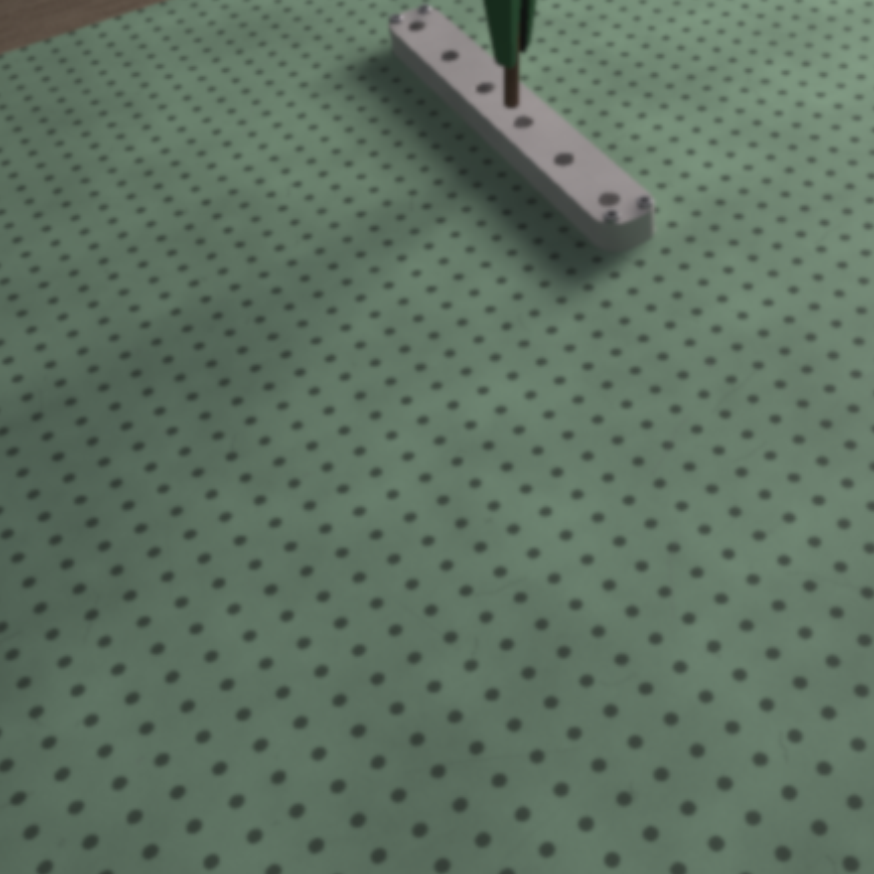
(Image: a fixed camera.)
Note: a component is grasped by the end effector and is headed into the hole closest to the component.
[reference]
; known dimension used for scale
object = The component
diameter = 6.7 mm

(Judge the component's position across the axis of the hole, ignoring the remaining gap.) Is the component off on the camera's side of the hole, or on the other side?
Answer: the other side
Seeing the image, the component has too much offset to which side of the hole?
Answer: The left
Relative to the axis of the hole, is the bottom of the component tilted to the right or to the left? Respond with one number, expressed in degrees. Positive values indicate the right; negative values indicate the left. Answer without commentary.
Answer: -6
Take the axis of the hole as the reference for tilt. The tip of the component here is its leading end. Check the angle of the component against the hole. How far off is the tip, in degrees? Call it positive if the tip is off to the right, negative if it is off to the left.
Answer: -6°
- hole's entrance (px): (522,122)
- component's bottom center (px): (511,103)
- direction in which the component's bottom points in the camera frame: [-0.07, 0.62, 0.78]
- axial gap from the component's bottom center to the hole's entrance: 7.5 mm
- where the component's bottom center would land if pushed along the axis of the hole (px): (513,119)
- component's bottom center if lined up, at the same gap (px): (520,106)
